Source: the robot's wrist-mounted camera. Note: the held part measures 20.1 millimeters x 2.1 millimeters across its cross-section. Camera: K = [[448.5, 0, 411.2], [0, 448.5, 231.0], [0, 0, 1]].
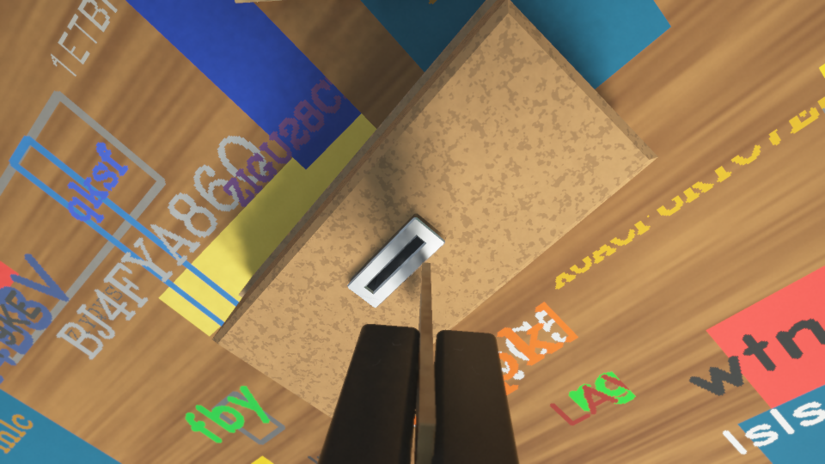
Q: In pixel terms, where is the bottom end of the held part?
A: (424, 298)

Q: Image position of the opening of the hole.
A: (394, 265)

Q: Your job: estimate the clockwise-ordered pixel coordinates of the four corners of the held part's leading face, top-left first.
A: (422, 262), (430, 262), (426, 333), (418, 333)

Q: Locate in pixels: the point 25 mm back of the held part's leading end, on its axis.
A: (423, 349)

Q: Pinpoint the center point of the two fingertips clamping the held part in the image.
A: (425, 370)

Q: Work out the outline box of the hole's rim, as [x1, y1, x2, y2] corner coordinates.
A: [366, 237, 424, 292]

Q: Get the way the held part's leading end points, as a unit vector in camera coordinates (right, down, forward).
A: [0.03, -0.28, 0.96]

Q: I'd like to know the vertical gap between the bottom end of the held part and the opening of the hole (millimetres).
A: 3.2 mm

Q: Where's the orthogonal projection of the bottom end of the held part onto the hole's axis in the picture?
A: (392, 272)

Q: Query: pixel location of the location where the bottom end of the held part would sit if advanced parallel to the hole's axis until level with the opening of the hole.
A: (424, 291)

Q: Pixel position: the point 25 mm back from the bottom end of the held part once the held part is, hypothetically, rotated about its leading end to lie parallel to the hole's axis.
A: (418, 367)

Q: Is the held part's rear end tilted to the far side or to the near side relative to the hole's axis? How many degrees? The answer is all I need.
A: near side, 10°

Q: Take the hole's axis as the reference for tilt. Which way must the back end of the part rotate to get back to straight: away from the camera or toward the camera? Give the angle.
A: Away from the camera, 10°

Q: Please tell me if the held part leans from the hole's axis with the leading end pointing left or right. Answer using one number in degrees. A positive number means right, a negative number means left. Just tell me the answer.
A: -1

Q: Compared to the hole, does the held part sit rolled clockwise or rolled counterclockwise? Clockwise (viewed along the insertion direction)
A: counterclockwise

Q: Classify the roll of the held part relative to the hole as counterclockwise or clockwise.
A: counterclockwise

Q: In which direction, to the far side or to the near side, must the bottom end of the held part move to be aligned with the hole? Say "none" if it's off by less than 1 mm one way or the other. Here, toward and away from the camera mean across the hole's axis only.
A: near side

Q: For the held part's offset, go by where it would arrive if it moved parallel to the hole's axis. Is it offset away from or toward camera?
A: Away
